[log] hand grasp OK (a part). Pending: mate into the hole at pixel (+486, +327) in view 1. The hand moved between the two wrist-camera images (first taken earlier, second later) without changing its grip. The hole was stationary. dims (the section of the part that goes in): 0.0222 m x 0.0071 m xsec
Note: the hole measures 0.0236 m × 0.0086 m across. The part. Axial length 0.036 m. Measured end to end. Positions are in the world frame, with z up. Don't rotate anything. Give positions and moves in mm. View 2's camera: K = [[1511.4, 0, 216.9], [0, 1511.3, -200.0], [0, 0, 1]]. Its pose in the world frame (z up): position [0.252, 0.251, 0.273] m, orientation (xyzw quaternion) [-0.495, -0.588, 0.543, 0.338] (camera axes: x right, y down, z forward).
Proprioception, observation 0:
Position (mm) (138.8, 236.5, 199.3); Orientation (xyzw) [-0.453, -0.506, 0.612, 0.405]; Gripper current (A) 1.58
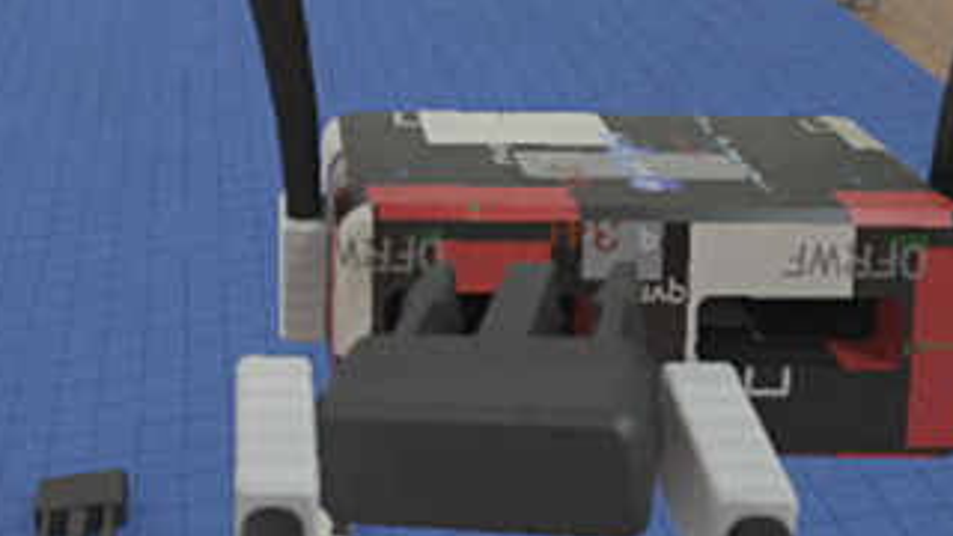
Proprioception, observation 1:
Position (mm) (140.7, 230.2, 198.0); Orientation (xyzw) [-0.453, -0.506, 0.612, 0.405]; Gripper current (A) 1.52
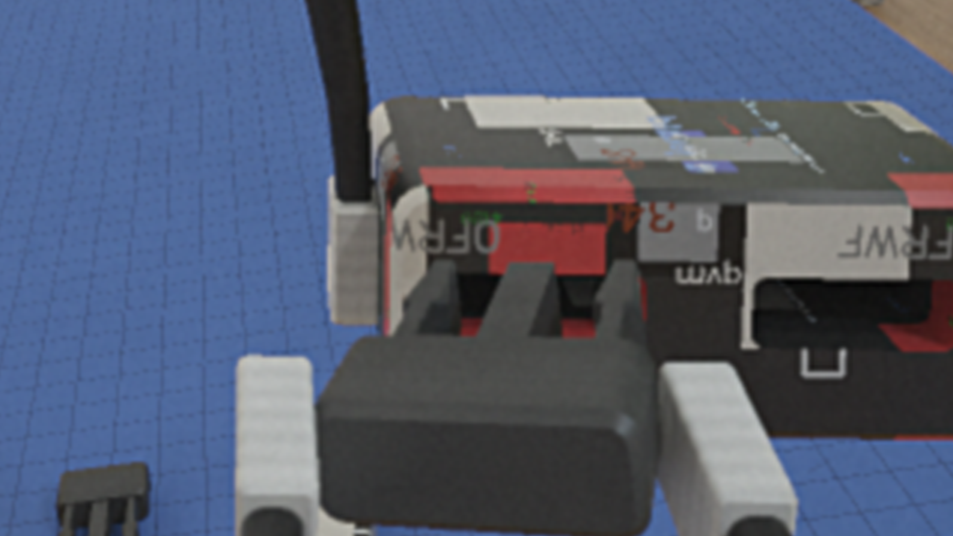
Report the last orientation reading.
[-0.453, -0.506, 0.612, 0.405]

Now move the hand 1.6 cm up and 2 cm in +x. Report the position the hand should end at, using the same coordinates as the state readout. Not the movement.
(160.7, 230.2, 214.0)
